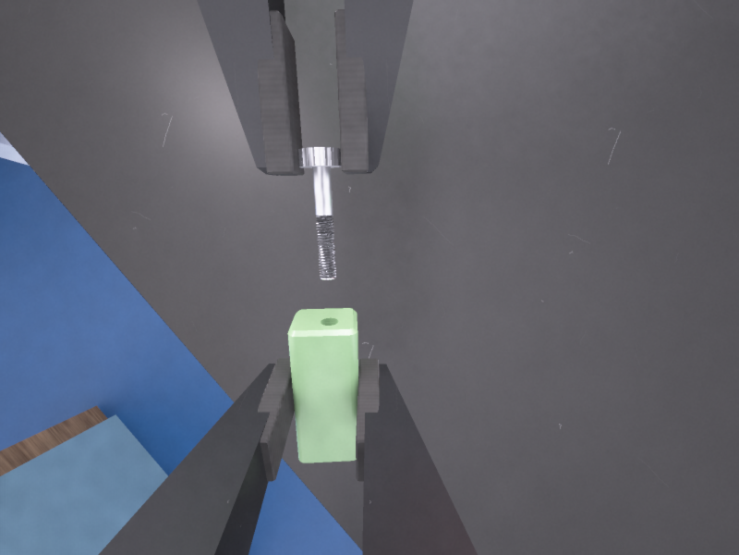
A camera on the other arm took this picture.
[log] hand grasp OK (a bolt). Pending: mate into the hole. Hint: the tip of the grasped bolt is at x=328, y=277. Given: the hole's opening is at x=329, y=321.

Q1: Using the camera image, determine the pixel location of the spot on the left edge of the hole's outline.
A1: x=320, y=322

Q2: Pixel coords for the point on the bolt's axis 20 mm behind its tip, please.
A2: x=324, y=208

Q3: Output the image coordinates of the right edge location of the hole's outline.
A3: x=338, y=321

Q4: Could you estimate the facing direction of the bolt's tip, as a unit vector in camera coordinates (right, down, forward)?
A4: [0.02, 0.96, 0.27]

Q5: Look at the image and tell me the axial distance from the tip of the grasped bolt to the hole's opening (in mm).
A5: 15.7

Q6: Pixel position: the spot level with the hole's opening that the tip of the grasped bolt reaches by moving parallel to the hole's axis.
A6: x=330, y=326

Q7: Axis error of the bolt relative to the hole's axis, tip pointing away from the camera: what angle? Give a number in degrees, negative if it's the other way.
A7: -1.8

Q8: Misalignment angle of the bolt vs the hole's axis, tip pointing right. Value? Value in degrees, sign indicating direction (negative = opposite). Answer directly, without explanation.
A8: 0.9

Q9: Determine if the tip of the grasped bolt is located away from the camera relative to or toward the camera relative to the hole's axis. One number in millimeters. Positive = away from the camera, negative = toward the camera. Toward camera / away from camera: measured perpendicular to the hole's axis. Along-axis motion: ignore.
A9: -3.6

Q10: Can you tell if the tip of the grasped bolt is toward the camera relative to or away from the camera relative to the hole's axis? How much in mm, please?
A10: 3.6 mm toward

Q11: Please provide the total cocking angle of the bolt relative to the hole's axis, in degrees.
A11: 2.0
